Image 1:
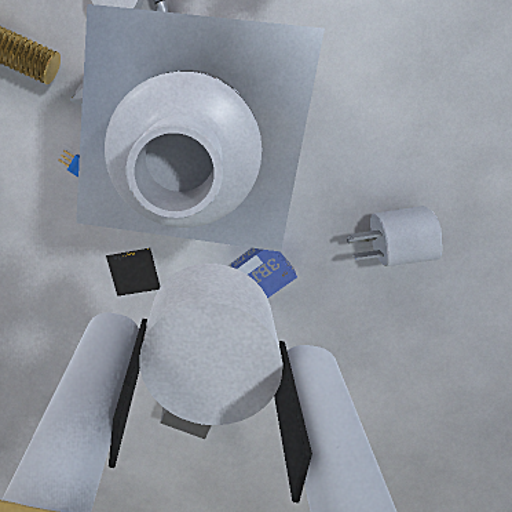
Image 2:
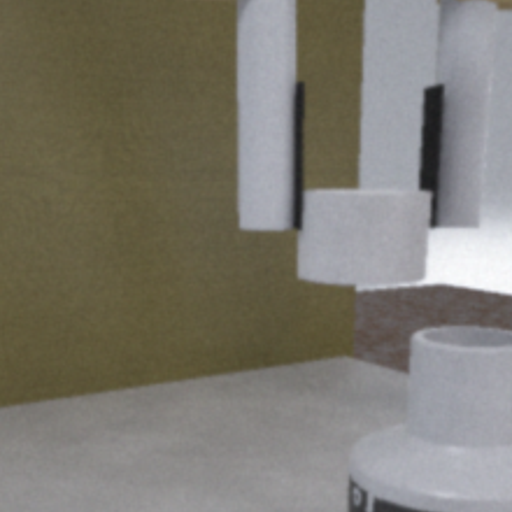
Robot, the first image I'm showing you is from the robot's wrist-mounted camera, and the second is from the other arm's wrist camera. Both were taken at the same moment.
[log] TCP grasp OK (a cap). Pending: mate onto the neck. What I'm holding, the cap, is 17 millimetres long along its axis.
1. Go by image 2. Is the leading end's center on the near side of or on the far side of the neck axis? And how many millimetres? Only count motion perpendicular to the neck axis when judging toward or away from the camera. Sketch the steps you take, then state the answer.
Image 2: leading end at x=361, y=277, neck at x=471, y=337
Image 1: leading end at x=210, y=317, neck at x=173, y=173
Let g be the gap along the axis, d the offset away from image 2's camera, and s the offset to the right in image 2
s ≈ -22.3 mm
In image 2 it looks 11.7 mm out along the axis: 0.98 g + 0.18 d + 0.01 s = 11.7
In image 1 it looks 27.6 mm out along the axis: 0.25 g + 0.97 d - 0.08 s = 27.6
Solving: g = 7.6 mm, d = 24.6 mm
So: 24.6 mm to the far side
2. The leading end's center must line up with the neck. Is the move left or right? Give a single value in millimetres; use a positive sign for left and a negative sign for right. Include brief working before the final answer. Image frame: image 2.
Leading end at x=361, y=277, neck at x=471, y=337
Gap along the axis ≈ 7.5 mm
Pushed straight on, it lands at x=360, y=312
Its miss has a component of 112.0 px left
Scale that way ≈ 5.02 px/mm
Offset = 112.0 / 5.02 = 22.3 mm
So: -22.3
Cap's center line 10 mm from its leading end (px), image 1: x=210, y=343
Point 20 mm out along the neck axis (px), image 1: x=164, y=198
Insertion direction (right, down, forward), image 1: [0.11, -0.28, 0.95]
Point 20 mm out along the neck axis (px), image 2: x=480, y=226
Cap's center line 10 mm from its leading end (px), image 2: x=363, y=228
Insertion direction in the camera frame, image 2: [-0.01, 0.95, 0.32]
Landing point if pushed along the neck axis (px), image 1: x=211, y=301
